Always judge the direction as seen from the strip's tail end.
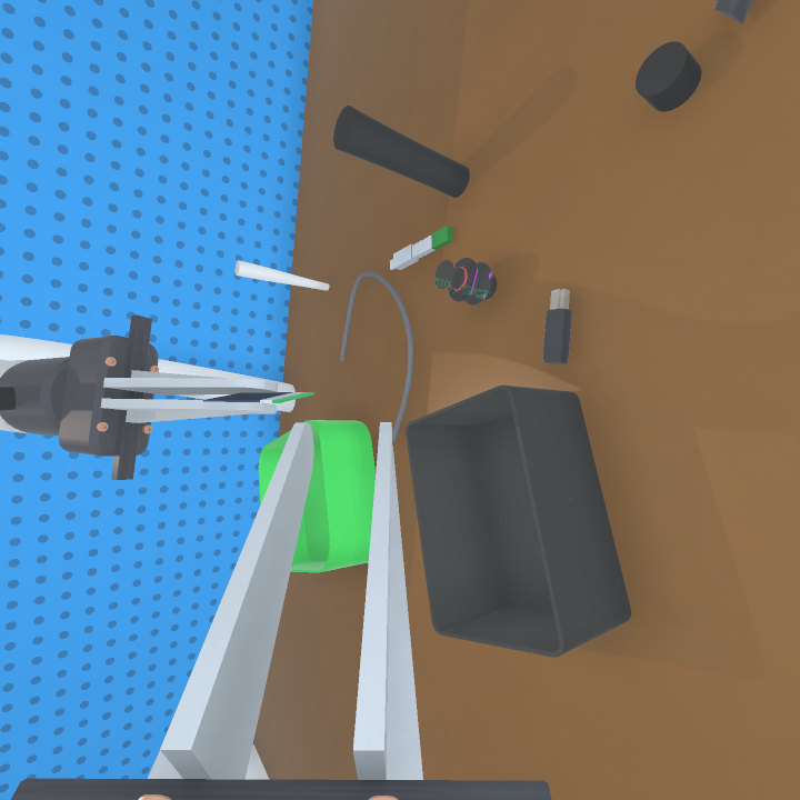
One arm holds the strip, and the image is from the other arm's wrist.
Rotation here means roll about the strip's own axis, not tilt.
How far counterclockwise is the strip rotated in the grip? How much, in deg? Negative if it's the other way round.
-16
